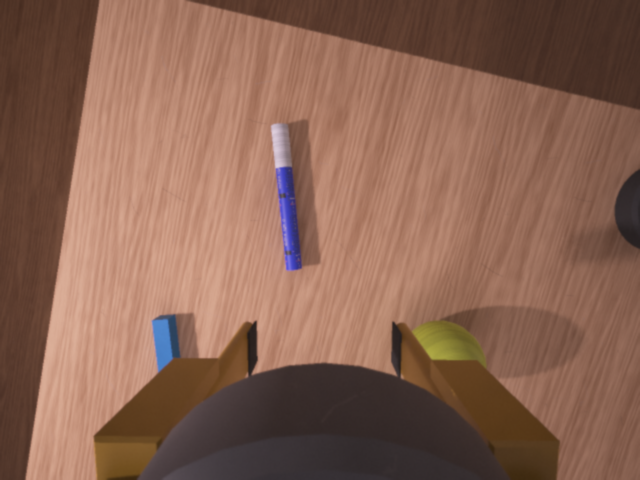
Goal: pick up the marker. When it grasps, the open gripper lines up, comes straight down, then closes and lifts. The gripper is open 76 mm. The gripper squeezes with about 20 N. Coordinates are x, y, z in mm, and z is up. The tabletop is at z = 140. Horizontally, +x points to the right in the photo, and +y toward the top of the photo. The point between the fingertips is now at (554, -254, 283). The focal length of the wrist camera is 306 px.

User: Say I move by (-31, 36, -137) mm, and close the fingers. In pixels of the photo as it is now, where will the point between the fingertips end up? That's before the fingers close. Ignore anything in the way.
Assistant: (293, 248)

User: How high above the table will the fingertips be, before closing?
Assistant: 6 mm

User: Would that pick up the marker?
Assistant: Yes.

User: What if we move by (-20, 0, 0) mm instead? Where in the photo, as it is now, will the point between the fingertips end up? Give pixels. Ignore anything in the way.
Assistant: (288, 341)

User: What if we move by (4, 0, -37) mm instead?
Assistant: (330, 318)

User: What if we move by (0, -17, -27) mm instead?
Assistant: (324, 349)

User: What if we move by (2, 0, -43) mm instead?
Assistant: (327, 315)

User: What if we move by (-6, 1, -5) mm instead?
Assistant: (313, 336)

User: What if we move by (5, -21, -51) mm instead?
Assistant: (331, 338)

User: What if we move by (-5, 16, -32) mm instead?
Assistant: (316, 297)

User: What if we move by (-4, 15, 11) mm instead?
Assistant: (315, 323)
